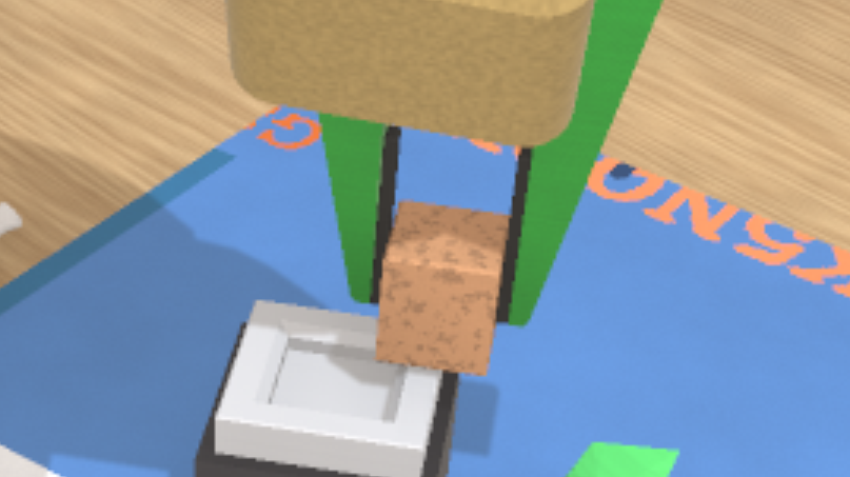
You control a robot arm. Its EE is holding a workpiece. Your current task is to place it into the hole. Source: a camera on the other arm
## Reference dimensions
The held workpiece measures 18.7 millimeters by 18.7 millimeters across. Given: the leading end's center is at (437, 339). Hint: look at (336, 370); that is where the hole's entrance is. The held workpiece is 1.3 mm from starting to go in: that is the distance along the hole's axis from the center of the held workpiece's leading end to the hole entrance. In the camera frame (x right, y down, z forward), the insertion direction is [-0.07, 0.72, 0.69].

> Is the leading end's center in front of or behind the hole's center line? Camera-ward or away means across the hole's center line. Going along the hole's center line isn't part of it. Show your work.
Leading end at (437, 339), hole at (336, 370)
Gap along the axis ≈ 1.3 mm
Pushed straight in, it lands at (436, 345)
Its miss has a component of 34.3 px away from the viewer
Scale that way ≈ 3.54 px/mm
Offset = 34.3 / 3.54 = 9.7 mm
So: Behind

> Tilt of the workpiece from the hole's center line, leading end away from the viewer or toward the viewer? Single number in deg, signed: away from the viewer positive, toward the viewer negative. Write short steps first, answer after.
If it were straight, the workpiece would be seen about 54° from end-on
It's seen about 56° from end-on
Its top leans 56 - 54 = 2° away from the viewer, so its leading end points toward the viewer
So: -2
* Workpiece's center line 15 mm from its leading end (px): (445, 263)
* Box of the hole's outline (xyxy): [267, 328, 402, 414]
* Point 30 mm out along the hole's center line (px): (346, 215)
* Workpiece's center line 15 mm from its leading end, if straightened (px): (445, 264)
